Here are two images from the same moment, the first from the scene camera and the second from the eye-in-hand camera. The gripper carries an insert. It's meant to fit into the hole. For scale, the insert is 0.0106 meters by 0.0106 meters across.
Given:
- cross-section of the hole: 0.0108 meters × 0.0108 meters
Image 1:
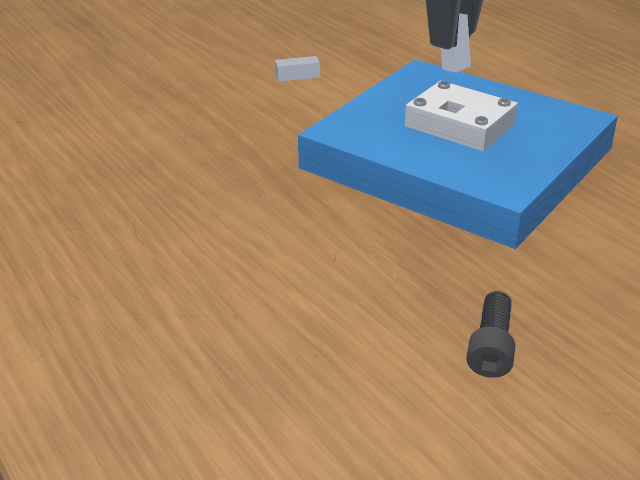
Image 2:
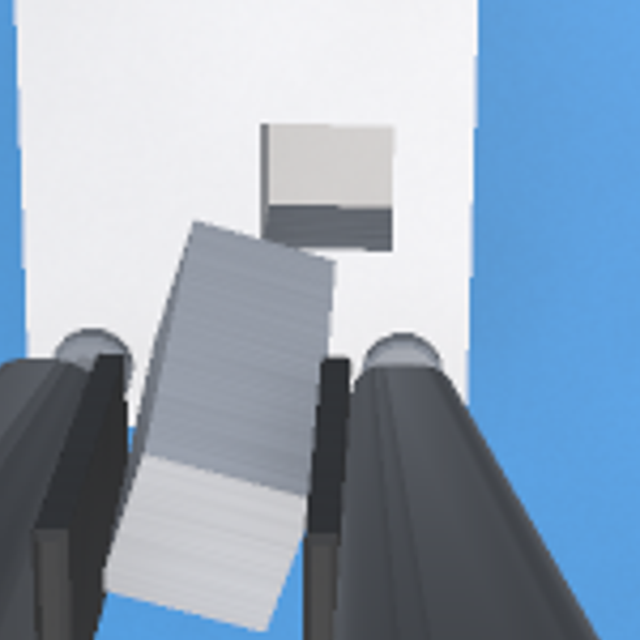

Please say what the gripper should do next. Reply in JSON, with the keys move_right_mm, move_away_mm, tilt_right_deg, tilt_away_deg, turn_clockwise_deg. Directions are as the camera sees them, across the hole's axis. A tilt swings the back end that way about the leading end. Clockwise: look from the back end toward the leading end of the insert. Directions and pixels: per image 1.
{"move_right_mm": -0.8, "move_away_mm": -5.5, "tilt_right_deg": 9, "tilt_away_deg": -5, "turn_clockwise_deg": -17}

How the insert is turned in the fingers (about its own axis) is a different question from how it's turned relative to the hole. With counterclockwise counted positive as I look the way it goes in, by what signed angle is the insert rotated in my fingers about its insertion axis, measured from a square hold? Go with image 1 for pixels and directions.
-17°

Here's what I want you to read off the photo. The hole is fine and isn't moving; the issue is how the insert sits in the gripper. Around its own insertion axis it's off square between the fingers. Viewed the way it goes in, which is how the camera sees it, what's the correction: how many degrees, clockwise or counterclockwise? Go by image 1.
17 degrees counterclockwise

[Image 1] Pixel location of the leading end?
(456, 67)

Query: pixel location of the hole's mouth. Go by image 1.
(451, 106)

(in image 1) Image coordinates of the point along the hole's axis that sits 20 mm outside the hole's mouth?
(454, 72)

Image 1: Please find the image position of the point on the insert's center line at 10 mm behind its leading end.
(455, 49)

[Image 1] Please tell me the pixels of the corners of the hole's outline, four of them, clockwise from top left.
(437, 108), (448, 100), (465, 105), (455, 113)

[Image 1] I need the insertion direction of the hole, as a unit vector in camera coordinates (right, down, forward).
[0.01, 0.82, 0.58]

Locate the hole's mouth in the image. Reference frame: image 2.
(326, 187)

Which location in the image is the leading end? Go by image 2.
(244, 300)

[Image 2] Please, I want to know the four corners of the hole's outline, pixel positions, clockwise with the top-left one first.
(260, 123), (394, 125), (391, 251), (260, 248)

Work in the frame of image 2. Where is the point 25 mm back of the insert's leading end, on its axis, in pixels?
(210, 515)

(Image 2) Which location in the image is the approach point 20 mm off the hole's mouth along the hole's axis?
(316, 277)

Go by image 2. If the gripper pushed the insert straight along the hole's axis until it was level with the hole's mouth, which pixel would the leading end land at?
(263, 207)

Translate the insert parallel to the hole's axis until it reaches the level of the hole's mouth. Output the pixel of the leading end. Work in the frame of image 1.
(453, 102)

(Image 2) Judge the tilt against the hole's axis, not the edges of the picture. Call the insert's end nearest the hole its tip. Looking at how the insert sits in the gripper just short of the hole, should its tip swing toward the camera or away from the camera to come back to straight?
Its tip should swing 10° away from the camera.

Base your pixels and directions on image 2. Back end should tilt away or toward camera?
toward
